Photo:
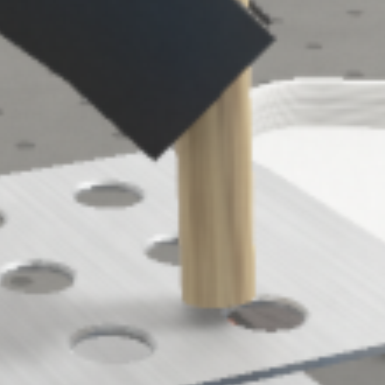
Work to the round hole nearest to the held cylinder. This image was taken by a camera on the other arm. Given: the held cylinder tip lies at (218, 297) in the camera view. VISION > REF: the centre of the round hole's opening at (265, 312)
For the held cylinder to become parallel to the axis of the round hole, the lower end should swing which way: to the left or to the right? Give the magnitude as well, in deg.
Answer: 6° left

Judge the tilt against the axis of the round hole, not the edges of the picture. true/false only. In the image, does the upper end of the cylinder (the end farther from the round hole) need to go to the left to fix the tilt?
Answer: false

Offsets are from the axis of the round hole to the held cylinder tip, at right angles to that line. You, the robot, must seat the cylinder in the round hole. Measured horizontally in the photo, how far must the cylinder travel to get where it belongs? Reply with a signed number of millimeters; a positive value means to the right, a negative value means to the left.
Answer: +7.0 mm

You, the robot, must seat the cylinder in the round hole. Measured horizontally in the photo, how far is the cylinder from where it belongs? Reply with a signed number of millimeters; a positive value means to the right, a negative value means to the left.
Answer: -7.0 mm

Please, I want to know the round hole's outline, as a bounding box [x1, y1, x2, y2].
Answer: [226, 296, 305, 329]

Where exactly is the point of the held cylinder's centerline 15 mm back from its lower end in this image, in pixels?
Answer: (215, 196)

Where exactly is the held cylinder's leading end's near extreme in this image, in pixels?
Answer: (216, 308)

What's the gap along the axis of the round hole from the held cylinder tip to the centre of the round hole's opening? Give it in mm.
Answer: 2.1 mm

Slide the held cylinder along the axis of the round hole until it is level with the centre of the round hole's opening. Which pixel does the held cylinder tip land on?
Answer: (217, 310)
